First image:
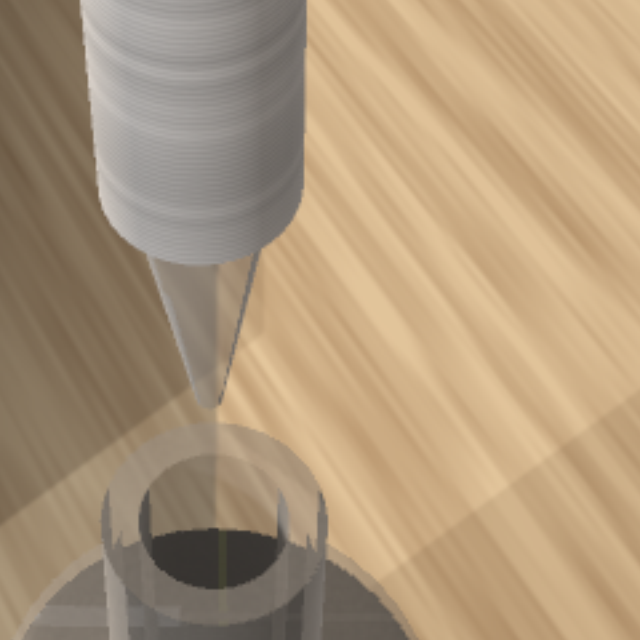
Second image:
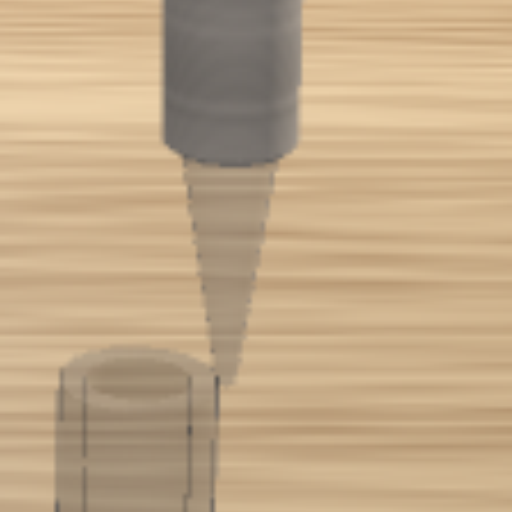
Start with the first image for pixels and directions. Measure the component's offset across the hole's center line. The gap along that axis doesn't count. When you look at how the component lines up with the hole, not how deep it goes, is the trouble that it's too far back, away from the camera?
Yes

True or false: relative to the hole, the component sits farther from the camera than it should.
True
